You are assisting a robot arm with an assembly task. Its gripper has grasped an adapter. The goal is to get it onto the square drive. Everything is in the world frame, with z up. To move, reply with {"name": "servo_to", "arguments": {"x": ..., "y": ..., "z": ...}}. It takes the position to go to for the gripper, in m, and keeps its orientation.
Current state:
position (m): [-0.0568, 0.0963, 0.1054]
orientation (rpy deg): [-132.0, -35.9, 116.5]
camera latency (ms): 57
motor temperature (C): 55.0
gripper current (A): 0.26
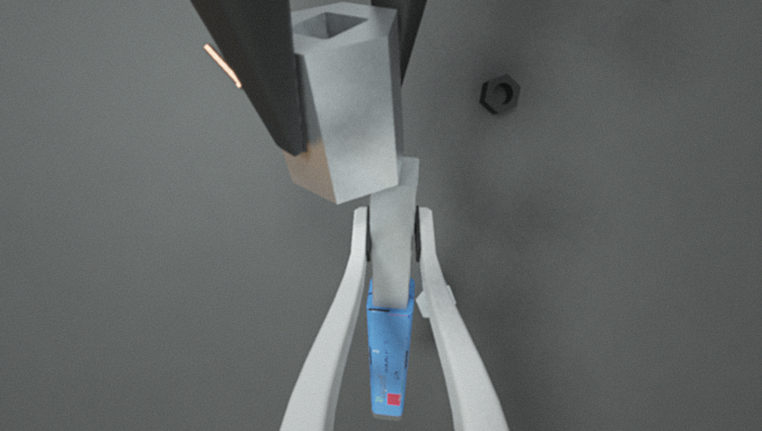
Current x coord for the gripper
-0.0568 m
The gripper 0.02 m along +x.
{"name": "servo_to", "arguments": {"x": -0.0368, "y": 0.0963, "z": 0.1054}}
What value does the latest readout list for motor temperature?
55.0 C
